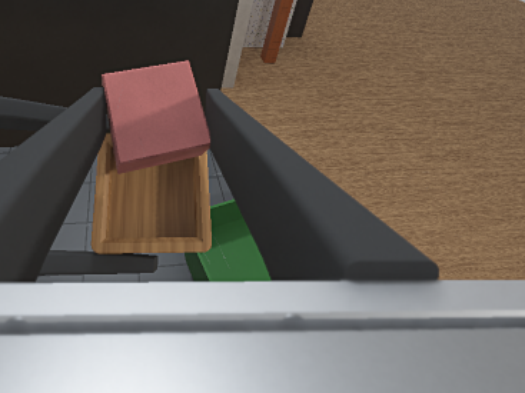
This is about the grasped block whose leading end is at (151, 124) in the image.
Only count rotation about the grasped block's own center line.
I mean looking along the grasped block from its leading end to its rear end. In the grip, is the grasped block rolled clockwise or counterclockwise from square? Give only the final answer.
Clockwise
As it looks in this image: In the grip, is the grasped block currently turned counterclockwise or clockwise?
Counterclockwise
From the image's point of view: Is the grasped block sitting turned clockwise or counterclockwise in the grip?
Counterclockwise
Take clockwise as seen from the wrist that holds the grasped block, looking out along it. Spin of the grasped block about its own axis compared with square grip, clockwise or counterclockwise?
Counterclockwise
